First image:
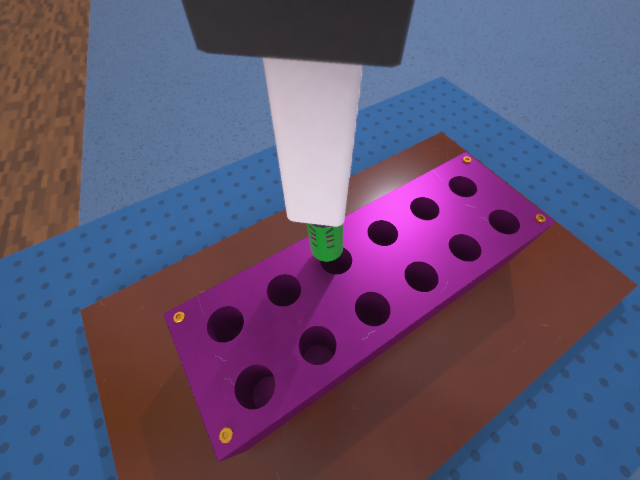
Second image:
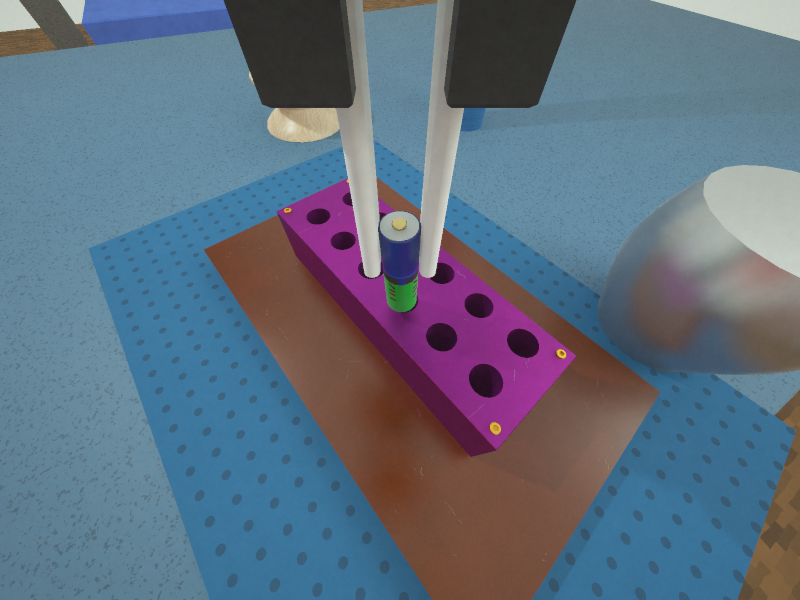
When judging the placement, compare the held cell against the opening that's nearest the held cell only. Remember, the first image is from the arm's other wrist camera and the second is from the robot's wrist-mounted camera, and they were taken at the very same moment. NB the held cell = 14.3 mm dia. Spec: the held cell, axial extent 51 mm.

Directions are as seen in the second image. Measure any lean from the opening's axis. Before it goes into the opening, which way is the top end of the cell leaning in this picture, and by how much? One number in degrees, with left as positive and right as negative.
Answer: 2°
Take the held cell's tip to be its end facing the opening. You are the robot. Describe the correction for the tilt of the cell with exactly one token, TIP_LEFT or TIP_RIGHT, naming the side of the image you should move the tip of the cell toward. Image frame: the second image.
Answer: TIP_LEFT
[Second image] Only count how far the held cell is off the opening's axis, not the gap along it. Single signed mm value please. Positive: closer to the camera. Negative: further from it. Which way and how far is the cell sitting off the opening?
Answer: 5
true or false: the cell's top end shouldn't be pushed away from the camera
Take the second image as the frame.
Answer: false
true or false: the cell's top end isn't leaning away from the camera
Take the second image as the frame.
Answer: true
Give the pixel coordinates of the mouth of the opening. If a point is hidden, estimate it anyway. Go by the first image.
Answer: (336, 259)
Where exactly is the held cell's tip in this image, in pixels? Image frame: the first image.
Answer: (326, 247)
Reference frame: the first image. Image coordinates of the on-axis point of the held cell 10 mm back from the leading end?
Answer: (325, 234)
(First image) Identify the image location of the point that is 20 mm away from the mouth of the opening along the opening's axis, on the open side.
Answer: (338, 236)
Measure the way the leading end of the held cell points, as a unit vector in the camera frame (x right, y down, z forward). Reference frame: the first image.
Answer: [0.07, 0.56, 0.83]
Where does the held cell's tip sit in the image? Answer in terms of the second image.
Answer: (401, 299)
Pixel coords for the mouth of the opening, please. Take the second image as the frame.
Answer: (403, 299)
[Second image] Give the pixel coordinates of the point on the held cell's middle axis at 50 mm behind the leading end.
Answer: (399, 225)
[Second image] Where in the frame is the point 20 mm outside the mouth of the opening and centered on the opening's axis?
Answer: (405, 276)
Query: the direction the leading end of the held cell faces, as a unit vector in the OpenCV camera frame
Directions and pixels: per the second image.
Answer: [0.02, 0.48, 0.88]
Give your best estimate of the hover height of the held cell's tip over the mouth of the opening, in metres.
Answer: 0.008 m
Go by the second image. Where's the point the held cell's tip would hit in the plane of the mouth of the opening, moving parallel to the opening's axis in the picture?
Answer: (401, 307)
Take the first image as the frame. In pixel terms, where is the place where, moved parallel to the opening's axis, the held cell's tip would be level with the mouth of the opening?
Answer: (326, 255)
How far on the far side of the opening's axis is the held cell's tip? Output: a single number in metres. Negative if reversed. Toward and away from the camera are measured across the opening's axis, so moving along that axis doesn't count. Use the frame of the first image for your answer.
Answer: 0.002
